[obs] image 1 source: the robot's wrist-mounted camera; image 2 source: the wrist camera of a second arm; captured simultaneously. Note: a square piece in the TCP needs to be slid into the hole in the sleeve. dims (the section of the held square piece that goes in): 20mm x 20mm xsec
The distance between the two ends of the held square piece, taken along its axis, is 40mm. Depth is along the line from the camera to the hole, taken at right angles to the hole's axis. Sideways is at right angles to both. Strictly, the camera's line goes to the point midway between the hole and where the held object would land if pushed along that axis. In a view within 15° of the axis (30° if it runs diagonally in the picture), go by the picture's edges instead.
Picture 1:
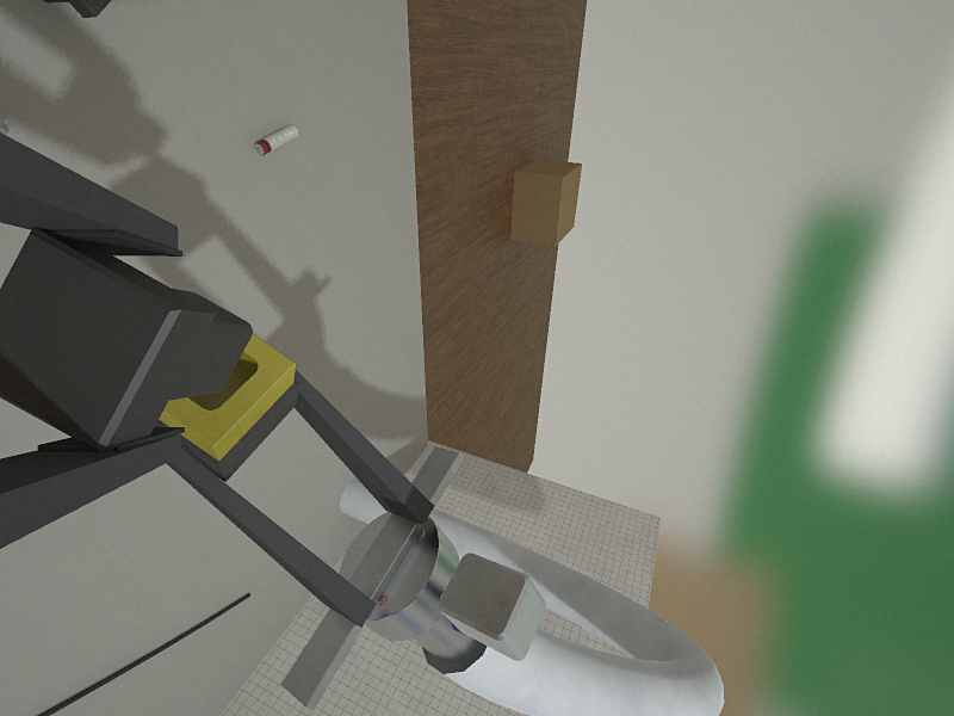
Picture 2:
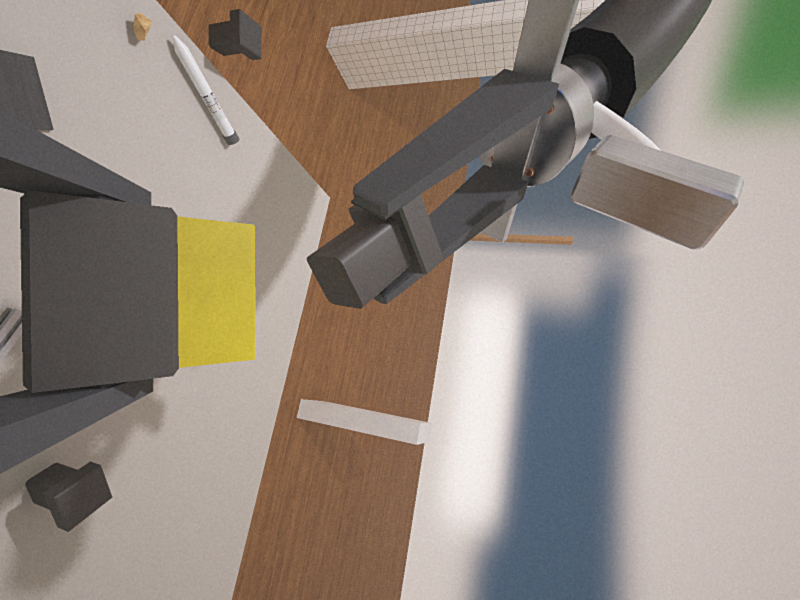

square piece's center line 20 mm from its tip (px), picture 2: (373, 251)
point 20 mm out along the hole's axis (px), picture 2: (299, 292)
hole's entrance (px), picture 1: (210, 369)
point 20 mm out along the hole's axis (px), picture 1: (202, 340)
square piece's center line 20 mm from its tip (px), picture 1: (146, 341)
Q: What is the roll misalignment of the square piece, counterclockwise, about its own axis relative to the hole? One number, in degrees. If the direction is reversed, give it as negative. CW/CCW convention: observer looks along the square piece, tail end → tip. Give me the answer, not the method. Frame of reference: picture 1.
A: 6.4
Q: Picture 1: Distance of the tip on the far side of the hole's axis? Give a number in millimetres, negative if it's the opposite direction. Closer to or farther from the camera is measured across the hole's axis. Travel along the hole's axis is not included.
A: -5.8
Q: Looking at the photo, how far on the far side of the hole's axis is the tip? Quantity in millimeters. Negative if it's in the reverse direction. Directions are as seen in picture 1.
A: -5.8
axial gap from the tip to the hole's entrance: 30.3 mm
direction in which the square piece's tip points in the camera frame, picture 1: [0.00, -0.03, 1.00]
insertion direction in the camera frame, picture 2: [-0.77, 0.01, -0.63]
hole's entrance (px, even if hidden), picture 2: (235, 292)
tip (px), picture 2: (334, 282)
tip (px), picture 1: (202, 342)
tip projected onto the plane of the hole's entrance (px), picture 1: (214, 386)
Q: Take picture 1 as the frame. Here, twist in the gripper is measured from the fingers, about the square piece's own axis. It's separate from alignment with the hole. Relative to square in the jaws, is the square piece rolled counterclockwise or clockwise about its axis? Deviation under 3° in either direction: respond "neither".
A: clockwise
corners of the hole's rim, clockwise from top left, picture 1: (152, 373), (208, 326), (263, 365), (212, 414)
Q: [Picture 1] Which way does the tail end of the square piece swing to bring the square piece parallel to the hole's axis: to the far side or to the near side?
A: far side
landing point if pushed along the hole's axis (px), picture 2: (240, 280)
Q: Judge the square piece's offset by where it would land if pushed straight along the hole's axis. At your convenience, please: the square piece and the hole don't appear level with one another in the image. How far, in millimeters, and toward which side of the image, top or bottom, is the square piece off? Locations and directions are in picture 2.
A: Toward the top, 3.4 mm
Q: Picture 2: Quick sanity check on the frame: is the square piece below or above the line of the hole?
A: Above
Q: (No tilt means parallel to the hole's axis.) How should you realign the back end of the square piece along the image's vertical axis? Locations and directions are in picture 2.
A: Tilt it down
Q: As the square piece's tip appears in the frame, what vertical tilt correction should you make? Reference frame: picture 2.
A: Tip tilted up
